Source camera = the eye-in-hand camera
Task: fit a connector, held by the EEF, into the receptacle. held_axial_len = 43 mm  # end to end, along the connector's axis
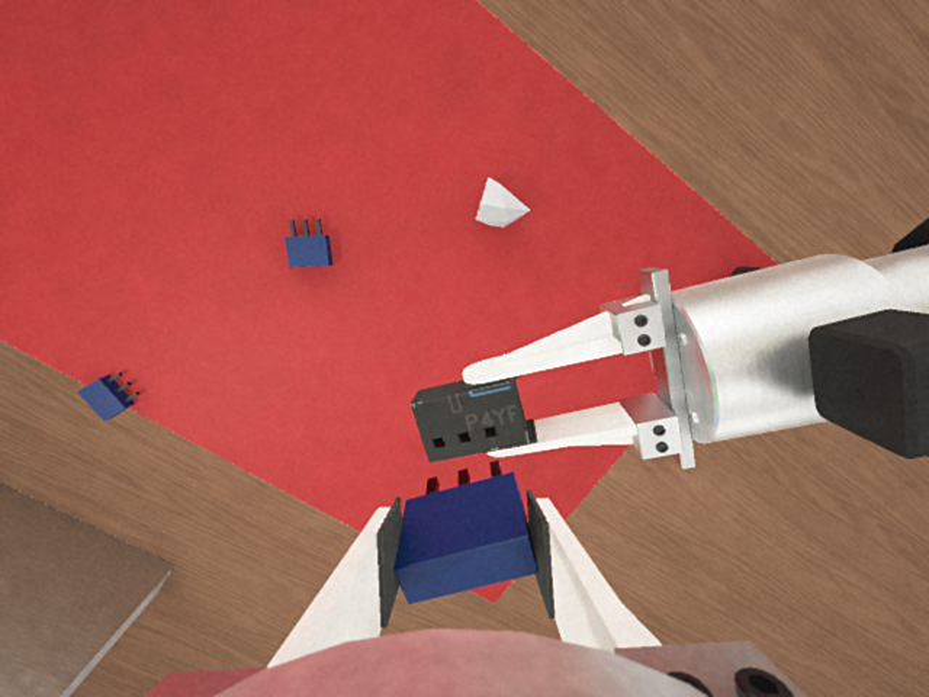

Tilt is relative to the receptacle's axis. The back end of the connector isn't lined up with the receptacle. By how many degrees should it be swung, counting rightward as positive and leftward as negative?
-7°
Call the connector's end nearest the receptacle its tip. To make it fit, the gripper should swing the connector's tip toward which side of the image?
Right
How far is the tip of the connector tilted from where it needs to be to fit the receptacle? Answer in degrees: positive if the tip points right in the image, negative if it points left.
-7°
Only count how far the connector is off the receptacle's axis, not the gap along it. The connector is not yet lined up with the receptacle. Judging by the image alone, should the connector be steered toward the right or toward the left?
Toward the left
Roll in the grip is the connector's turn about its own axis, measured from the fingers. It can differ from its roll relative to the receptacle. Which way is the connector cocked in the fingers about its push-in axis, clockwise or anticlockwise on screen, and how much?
anticlockwise, 13°
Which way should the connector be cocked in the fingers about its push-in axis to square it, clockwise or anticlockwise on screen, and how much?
clockwise, 13°
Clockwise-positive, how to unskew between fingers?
+13°
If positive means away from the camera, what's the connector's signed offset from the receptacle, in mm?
-1.4 mm
